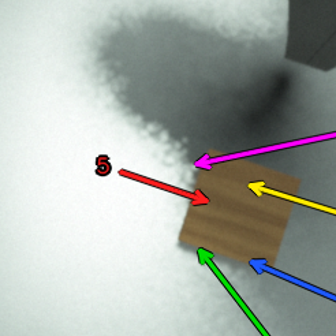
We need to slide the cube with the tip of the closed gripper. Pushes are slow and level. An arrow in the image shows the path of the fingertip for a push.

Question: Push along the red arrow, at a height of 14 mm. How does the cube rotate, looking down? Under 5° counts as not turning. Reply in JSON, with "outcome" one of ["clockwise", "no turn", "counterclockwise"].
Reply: {"outcome": "no turn"}
